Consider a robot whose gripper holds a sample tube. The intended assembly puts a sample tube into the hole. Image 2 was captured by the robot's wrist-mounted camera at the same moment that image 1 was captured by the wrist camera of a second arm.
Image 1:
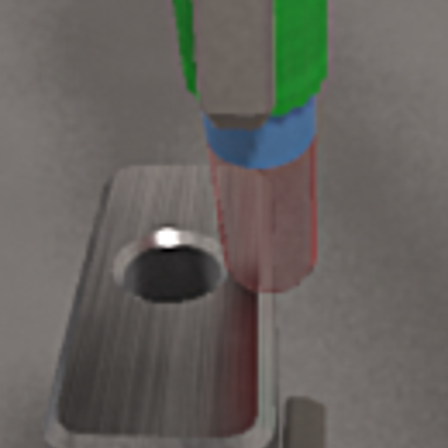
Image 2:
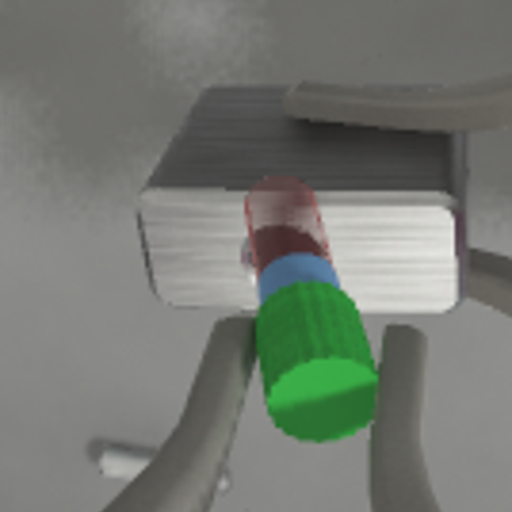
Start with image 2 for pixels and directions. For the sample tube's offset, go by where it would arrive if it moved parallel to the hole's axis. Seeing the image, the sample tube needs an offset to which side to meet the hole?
The right
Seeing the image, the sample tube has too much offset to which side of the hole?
The left
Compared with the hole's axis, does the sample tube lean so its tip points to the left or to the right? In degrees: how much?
Left, 15.6 degrees
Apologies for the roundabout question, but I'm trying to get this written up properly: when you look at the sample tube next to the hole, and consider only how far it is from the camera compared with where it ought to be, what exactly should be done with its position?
Move it farther from the camera
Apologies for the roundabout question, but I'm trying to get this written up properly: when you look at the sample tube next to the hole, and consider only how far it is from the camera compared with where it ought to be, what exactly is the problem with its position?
It's too close to the camera
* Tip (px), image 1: (270, 259)
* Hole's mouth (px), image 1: (171, 265)
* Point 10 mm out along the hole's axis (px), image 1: (163, 183)
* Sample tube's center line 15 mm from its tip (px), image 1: (262, 158)
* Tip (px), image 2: (279, 202)
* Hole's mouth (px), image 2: (284, 261)
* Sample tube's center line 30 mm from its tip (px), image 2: (312, 347)
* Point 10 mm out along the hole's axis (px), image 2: (271, 304)
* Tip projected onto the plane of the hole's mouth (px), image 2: (281, 197)
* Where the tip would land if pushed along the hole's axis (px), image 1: (271, 269)
